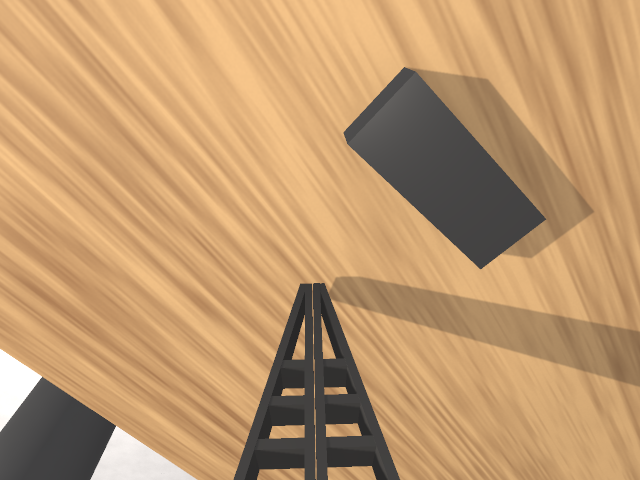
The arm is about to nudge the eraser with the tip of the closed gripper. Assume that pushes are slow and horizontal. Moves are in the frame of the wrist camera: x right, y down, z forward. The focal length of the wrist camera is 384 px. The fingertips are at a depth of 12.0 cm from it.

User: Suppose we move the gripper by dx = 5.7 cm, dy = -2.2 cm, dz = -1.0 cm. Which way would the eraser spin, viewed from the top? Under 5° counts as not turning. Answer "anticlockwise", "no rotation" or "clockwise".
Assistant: anticlockwise
